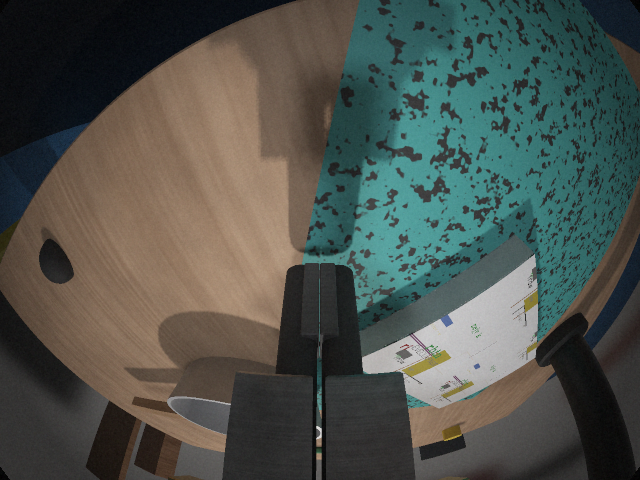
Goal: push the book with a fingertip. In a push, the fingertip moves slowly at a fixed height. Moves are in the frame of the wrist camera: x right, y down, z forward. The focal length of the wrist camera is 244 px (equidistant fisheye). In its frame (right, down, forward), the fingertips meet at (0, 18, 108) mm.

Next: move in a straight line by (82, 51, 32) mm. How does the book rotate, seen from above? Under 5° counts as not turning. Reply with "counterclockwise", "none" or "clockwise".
none
